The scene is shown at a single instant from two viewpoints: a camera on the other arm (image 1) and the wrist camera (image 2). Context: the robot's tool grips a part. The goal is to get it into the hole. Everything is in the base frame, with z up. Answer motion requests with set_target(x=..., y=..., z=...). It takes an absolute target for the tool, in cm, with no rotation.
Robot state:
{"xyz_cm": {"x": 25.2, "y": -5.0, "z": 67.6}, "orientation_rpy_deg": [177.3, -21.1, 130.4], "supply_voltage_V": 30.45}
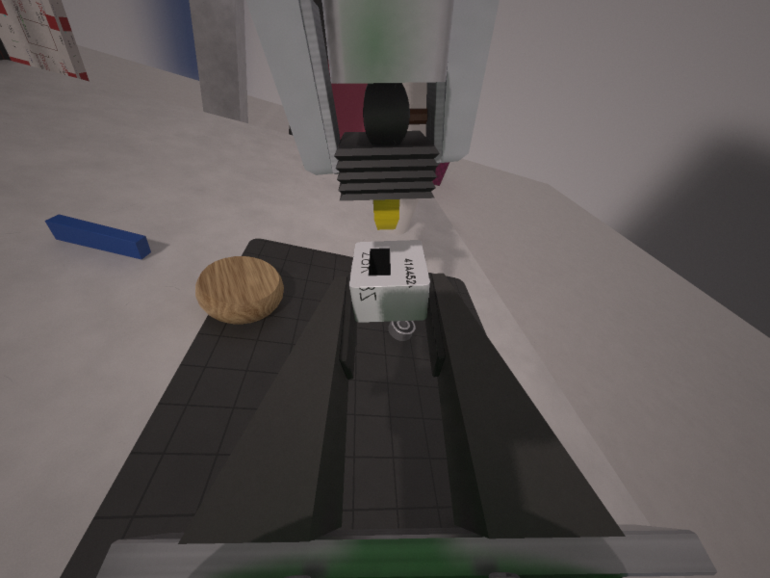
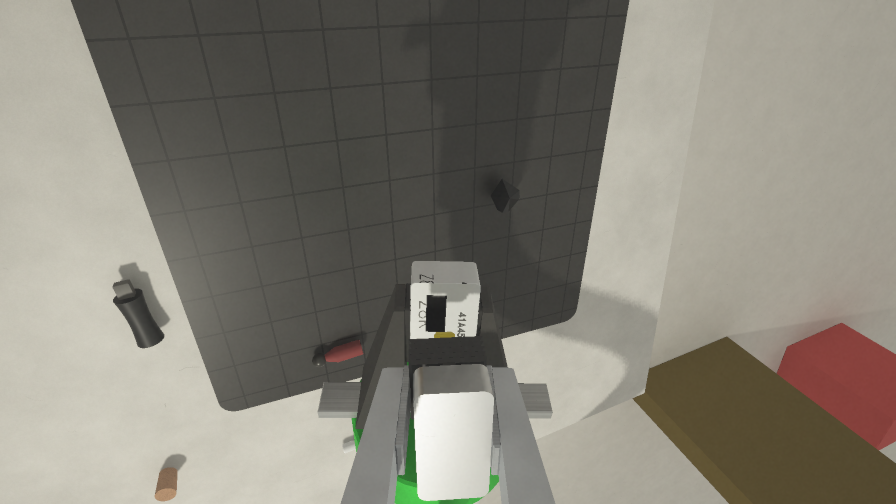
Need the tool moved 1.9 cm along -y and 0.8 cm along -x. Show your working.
Now at {"x": 25.2, "y": -5.0, "z": 67.6}
Move by {"x": -0.8, "y": -1.9, "z": 0.0}
x: 25.2 - 0.8 = 24.4
y: -5.0 - 1.9 = -6.9
z: 67.6 + 0.0 = 67.6
Final answer: set_target(x=24.4, y=-6.9, z=67.6)
